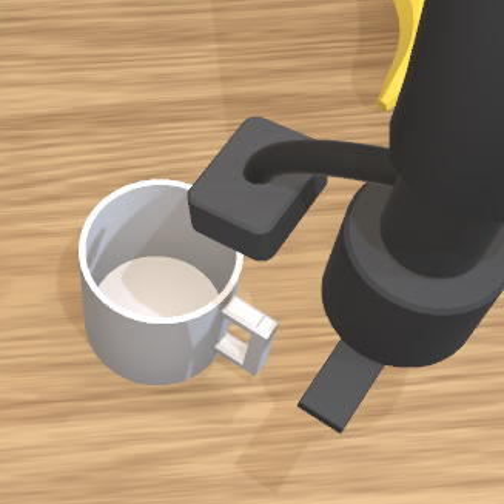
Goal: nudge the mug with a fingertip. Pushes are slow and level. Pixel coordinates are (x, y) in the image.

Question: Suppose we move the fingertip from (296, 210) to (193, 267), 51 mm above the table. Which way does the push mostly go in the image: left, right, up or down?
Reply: left

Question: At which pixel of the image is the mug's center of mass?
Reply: (166, 296)

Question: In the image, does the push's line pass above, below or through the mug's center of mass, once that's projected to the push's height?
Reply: Through it

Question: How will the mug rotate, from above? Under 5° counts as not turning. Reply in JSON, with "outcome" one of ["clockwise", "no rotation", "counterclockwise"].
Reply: {"outcome": "no rotation"}
